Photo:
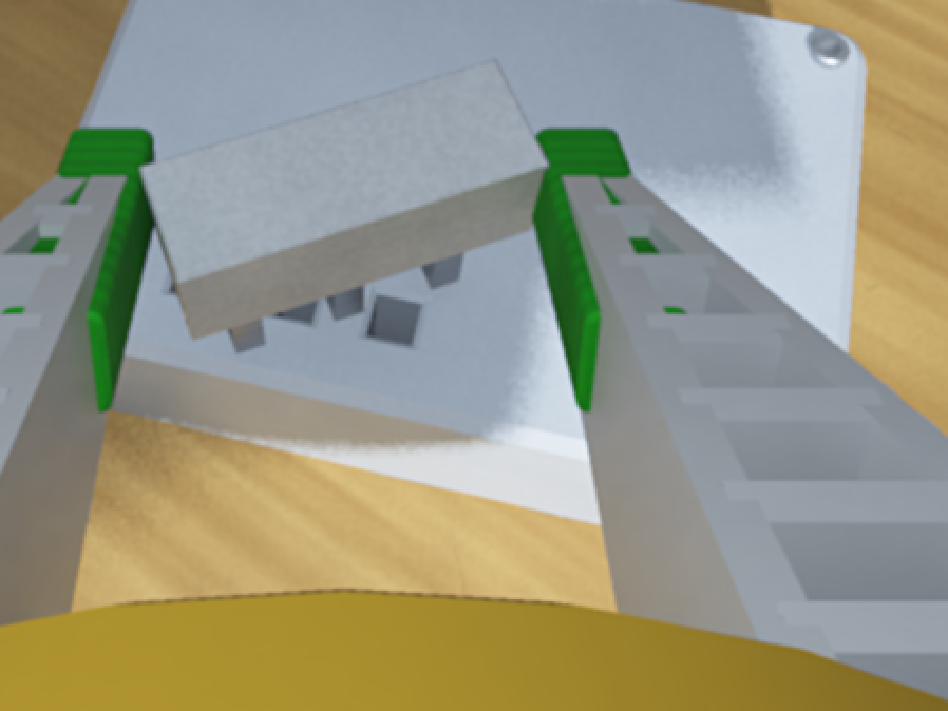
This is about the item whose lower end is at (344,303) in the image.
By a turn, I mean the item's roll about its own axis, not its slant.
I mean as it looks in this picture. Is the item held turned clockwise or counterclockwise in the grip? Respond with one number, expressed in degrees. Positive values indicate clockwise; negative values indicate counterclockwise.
-20
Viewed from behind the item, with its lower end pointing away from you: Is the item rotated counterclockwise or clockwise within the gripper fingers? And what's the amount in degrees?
Counterclockwise, 20 degrees
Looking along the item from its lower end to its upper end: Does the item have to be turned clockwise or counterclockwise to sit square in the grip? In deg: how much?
Counterclockwise, 20 degrees
